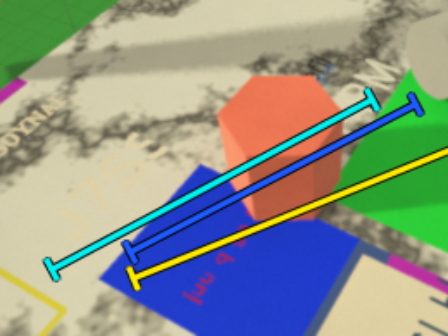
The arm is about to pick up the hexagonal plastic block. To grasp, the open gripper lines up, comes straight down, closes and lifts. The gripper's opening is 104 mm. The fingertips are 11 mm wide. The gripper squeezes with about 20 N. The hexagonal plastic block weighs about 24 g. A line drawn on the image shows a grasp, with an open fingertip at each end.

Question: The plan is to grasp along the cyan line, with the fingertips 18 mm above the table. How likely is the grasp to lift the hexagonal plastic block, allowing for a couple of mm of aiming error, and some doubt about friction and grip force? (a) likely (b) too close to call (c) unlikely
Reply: a
